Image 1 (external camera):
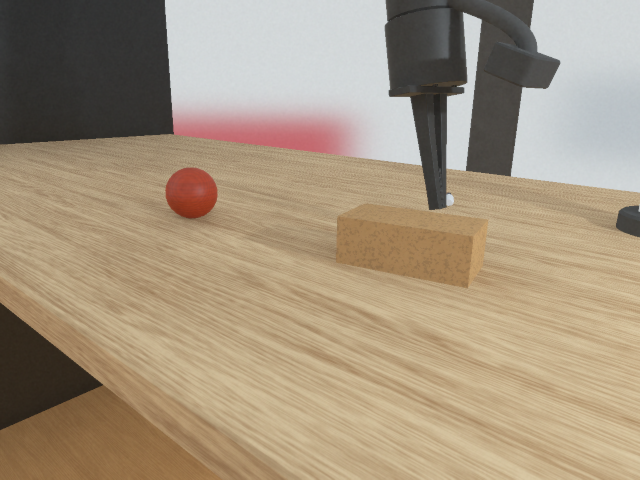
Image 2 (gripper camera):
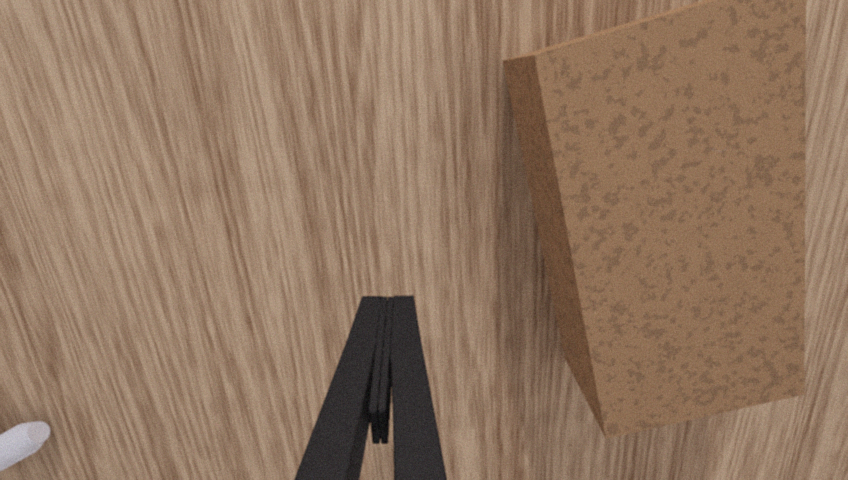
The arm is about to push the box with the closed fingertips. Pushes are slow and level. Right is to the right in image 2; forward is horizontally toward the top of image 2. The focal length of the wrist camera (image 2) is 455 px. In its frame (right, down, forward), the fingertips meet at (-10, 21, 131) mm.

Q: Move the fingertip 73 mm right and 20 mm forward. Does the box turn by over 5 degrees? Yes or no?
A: No

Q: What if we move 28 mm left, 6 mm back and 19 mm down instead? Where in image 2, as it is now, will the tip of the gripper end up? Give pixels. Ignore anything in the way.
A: (307, 301)

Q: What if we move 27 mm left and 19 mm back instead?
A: (301, 367)

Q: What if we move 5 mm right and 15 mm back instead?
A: (407, 354)
